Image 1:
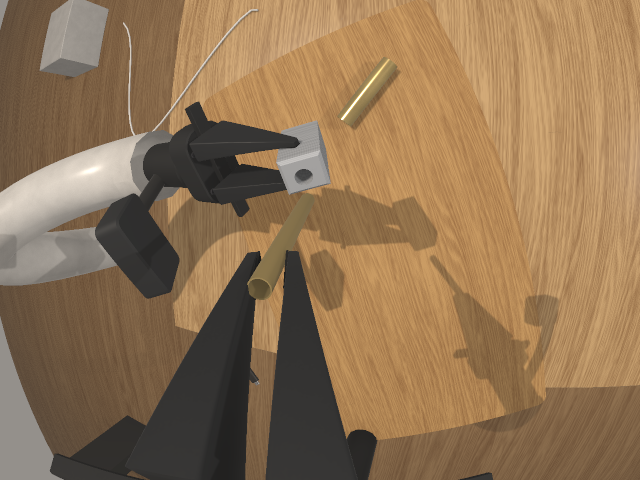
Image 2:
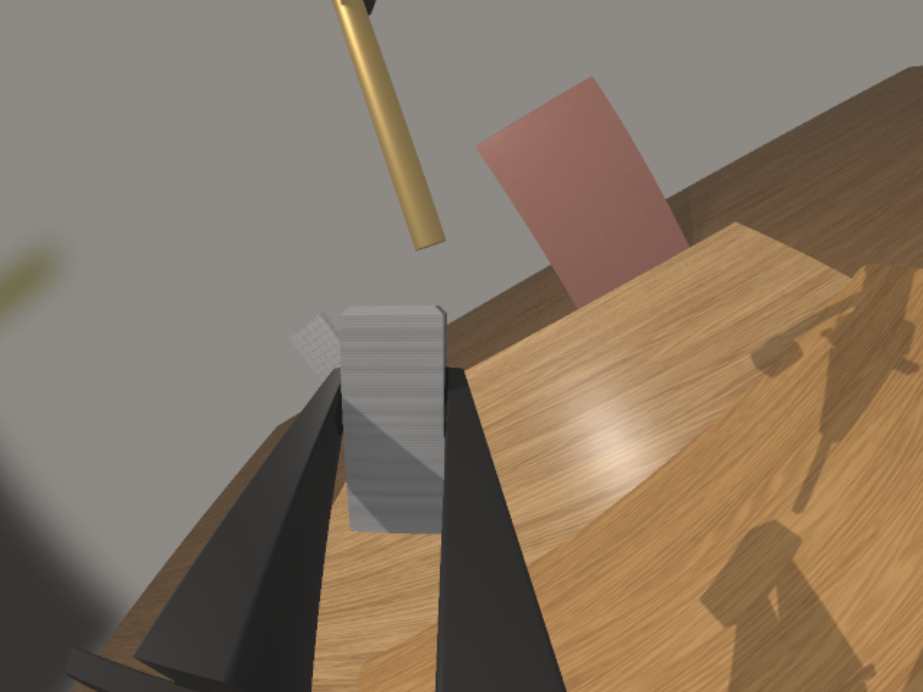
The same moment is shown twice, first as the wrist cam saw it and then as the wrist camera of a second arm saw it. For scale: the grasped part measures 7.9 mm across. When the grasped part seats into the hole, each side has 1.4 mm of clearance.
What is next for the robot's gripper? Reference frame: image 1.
Swing the grasped part's tail end 9.4° right and 16.5° away from the camera, pivoting on its tip. Shift the grasped part 0.0019 m left and 0.0063 m towards the camera. Then push it straight in.
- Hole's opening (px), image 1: (303, 177)
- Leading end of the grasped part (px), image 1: (307, 200)
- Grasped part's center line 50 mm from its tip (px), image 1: (288, 234)
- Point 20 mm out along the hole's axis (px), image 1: (303, 195)
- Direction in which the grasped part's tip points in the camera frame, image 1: [0.12, -0.39, 0.91]
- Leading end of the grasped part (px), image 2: (430, 245)
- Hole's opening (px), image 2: (403, 305)
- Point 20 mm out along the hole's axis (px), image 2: (404, 224)
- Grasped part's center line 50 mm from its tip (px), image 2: (370, 66)
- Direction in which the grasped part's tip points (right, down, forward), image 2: [0.32, 0.94, 0.15]
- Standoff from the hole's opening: 0.0146 m
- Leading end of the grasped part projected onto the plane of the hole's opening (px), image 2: (431, 305)
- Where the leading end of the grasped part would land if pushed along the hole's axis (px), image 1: (307, 186)
